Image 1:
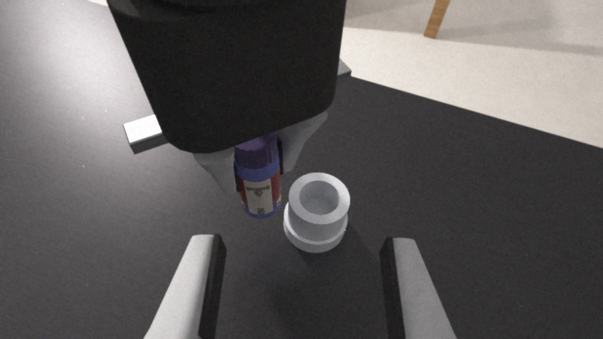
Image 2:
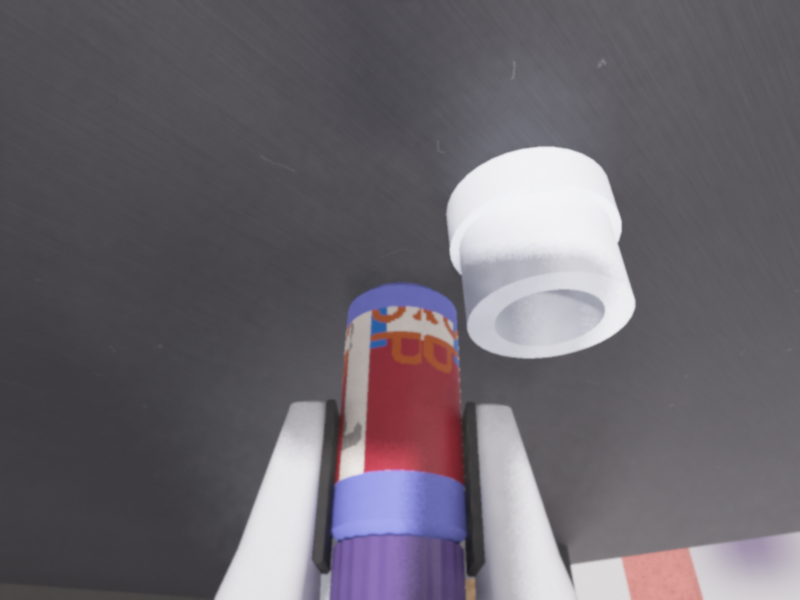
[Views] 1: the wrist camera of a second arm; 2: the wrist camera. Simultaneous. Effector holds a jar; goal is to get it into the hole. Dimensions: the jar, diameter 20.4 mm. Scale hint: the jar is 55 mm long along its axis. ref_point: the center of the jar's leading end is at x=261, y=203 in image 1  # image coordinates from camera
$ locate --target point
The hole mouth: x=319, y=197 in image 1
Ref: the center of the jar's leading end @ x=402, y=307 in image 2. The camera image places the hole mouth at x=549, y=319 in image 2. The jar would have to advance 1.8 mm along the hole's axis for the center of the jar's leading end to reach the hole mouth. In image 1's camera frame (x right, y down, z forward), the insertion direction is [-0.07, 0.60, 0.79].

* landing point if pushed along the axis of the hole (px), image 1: x=262, y=205
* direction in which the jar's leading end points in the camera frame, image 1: [-0.02, 0.59, 0.80]
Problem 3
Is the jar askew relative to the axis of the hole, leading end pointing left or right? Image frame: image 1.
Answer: right
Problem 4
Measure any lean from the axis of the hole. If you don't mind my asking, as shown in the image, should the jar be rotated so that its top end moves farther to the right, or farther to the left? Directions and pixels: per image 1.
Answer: Its top end should move 3° farther to the right.
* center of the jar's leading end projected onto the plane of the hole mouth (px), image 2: x=402, y=299
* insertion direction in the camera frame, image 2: [-0.03, -0.83, 0.55]
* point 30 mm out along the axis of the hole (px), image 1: x=326, y=162
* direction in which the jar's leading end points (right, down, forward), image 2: [0.02, -0.83, 0.56]
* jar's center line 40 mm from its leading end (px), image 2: x=398, y=529
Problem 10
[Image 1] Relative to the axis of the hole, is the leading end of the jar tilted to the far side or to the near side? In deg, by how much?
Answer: far side, 1°
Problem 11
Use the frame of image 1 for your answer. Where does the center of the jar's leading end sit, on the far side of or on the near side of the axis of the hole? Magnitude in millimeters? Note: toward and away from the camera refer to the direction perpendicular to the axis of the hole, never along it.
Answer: near side, 8 mm
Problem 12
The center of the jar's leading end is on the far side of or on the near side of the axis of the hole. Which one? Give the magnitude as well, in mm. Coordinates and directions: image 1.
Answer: near side, 8 mm
